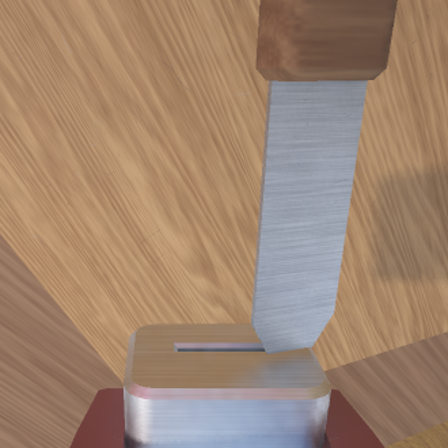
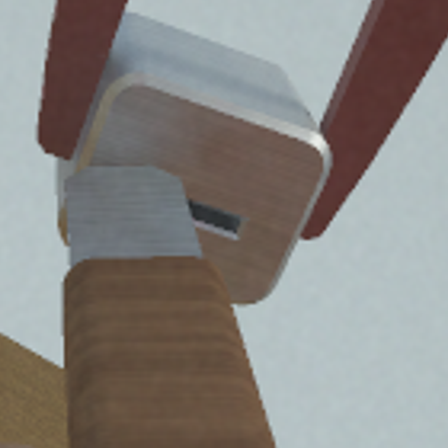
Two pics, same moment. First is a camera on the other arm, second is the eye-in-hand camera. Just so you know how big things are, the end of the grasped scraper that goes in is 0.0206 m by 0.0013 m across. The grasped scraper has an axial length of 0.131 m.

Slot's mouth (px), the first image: [224, 347]
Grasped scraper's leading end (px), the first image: [289, 349]
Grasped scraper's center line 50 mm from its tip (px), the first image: [315, 115]
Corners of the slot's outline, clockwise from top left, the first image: [177, 344], [269, 344], [272, 350], [177, 350]
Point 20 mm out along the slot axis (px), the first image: [228, 266]
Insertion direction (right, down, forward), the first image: [0.00, 0.90, 0.44]
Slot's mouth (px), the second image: [184, 209]
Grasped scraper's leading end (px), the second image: [119, 167]
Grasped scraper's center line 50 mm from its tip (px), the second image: [139, 278]
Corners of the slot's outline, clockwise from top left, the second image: [132, 184], [242, 221], [236, 235], [126, 198]
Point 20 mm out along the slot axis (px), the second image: [195, 252]
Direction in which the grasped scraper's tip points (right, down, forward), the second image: [-0.04, -0.50, 0.87]
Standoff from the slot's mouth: 1 mm
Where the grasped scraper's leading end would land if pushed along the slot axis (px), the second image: [119, 164]
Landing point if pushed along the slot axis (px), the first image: [289, 355]

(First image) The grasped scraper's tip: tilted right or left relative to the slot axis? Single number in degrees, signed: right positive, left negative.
0

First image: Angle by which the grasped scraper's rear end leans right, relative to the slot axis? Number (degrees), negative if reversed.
0

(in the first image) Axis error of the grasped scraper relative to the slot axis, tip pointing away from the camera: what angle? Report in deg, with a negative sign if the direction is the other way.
1

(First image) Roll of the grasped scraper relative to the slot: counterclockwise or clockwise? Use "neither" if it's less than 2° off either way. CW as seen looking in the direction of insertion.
Counterclockwise

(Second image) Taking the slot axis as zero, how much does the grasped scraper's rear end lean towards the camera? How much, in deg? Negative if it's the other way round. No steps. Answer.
1
